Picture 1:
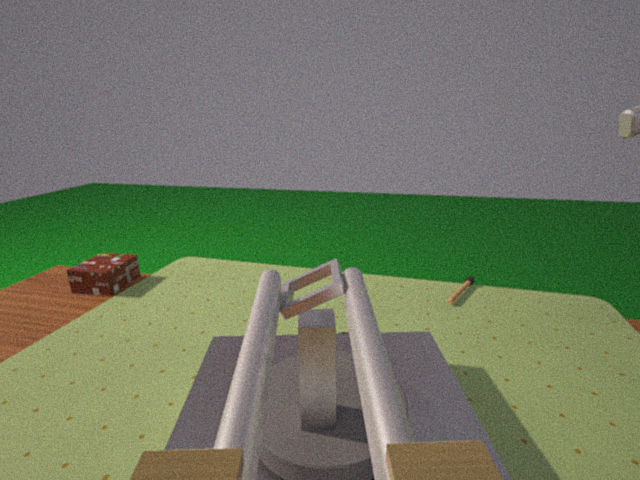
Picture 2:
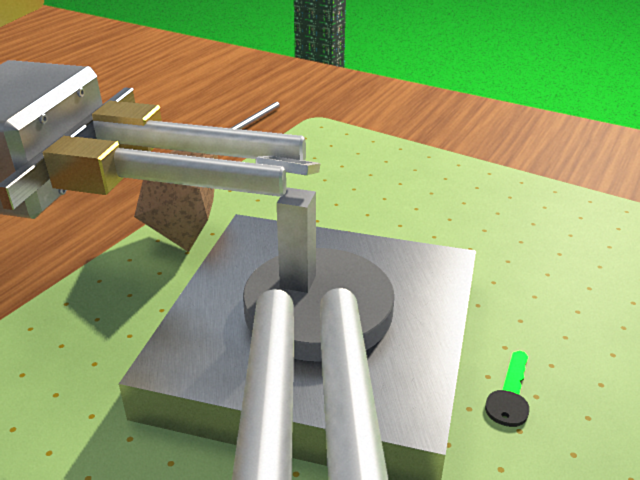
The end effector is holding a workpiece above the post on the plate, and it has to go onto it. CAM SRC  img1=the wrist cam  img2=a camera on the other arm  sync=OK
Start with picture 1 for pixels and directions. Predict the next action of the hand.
Swing the workpiece's tail end 25° right, pivoting on its lower end. Shift the workpiece 4.3 mm away from the camera. Then slide it straight on.
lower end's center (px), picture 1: (314, 292)
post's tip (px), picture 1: (316, 317)
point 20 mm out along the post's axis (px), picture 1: (316, 275)
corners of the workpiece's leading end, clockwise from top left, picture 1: (288, 291), (341, 267), (346, 293), (283, 321)
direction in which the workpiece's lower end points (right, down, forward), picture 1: [0.44, 0.86, 0.28]
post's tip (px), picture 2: (296, 197)
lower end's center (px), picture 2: (287, 170)
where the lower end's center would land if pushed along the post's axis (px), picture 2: (288, 195)
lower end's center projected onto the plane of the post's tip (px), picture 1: (315, 323)
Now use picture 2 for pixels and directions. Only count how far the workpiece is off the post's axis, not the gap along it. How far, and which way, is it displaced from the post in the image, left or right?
3.8 mm left
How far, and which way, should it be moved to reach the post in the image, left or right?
3.8 mm right
